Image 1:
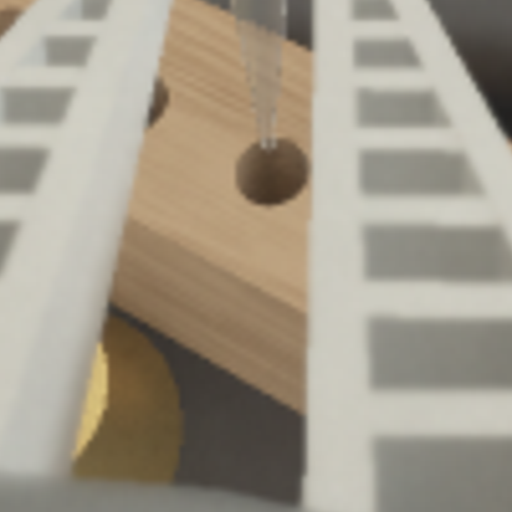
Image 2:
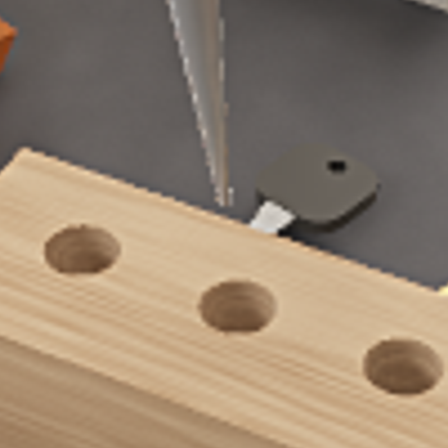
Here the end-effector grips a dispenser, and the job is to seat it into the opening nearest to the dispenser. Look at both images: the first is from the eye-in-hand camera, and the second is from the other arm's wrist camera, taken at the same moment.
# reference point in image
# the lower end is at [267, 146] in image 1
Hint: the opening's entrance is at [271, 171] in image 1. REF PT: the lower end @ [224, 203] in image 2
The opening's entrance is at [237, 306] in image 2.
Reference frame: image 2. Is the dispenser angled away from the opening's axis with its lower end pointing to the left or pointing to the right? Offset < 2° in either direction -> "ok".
Right
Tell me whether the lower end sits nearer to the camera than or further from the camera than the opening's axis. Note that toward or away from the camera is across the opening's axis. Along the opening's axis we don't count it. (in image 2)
Further
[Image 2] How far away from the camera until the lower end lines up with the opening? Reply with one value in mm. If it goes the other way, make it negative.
-4.3
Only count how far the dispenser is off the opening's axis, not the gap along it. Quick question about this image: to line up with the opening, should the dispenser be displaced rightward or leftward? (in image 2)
It should be displaced rightward.
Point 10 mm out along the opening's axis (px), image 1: [263, 139]
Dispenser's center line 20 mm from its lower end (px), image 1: [263, 72]
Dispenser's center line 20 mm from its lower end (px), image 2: [207, 89]
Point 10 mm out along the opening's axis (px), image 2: [237, 255]
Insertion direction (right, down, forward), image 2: [-0.01, 0.67, 0.74]
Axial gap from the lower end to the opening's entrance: 16.1 mm
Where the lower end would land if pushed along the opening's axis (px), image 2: [225, 286]
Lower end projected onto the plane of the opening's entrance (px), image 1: [281, 197]
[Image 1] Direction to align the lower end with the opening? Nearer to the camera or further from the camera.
Further
